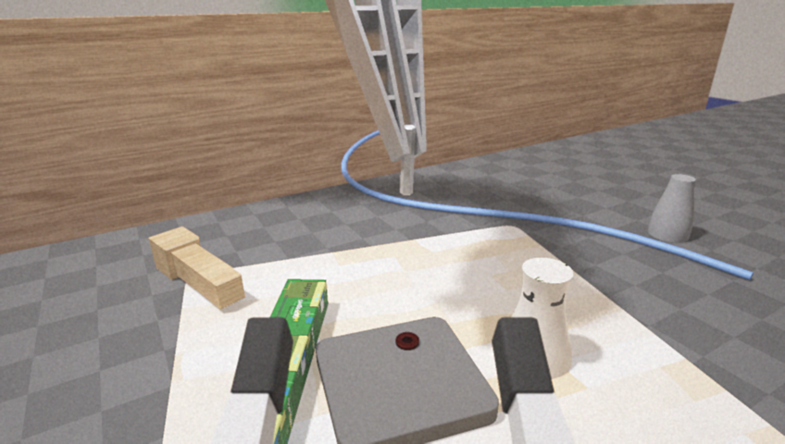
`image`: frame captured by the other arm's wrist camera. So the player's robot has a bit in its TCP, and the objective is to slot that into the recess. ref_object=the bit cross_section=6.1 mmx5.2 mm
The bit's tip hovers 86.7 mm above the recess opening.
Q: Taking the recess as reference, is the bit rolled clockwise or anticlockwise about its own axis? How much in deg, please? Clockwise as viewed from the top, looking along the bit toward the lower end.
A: Hard to tell from this view: probably between 1 degree anticlockwise and 34 degrees anticlockwise. I'd look again from closer, or from another side.

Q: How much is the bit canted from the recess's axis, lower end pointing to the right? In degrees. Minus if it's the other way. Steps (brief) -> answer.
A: Lower end at [406, 193]
30 mm back along its center line: [408, 131]
If it were straight, that would be at [406, 131]
The difference has a component of 2.2 px to the right
At about 2.22 px/mm, that's 2.2 / 2.22 = 1.0 mm
Its top leans asin(1.0 / 30) = 2° that way, so its lower end points to the left
Answer: -2

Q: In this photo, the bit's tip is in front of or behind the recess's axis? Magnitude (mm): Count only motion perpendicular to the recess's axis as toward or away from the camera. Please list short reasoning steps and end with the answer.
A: Lower end at [406, 193], recess at [407, 338]
Gap along the axis ≈ 86.7 mm
Pushed straight in, it lands at [405, 337]
Its miss has a component of 1.2 px away from the viewer
Scale that way ≈ 1.17 px/mm
Offset = 1.2 / 1.17 = 1.0 mm
Answer: behind, 1.0 mm
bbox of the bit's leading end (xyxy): [400, 191, 412, 195]
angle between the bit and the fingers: 31 degrees
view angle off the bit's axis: 67 degrees
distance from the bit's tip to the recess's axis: 1.5 mm
